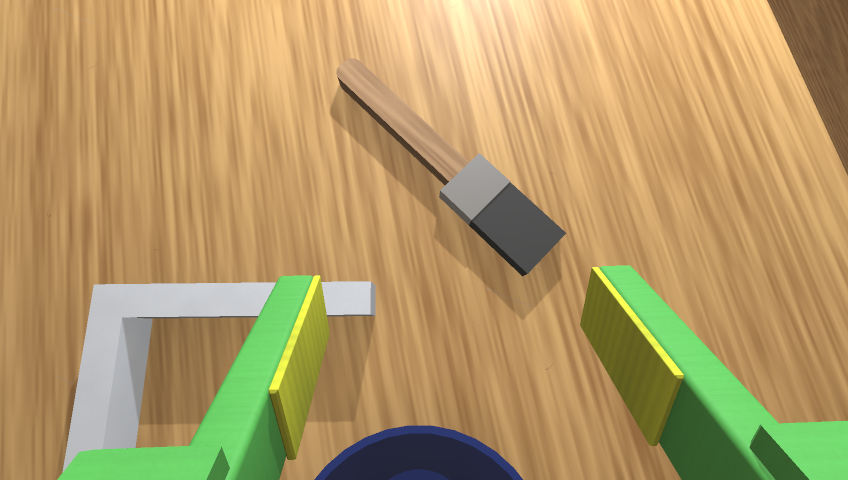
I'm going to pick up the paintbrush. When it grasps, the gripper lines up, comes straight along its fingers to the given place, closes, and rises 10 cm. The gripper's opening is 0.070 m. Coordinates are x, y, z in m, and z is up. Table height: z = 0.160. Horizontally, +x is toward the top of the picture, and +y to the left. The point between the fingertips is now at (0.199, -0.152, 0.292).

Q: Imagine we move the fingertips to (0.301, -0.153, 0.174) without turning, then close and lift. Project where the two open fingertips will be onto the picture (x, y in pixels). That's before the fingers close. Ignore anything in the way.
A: (379, 147) and (493, 144)

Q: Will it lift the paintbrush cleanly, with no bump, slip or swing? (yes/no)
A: no

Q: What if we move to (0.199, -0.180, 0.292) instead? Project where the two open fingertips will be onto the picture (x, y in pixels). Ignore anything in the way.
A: (427, 305) and (685, 296)
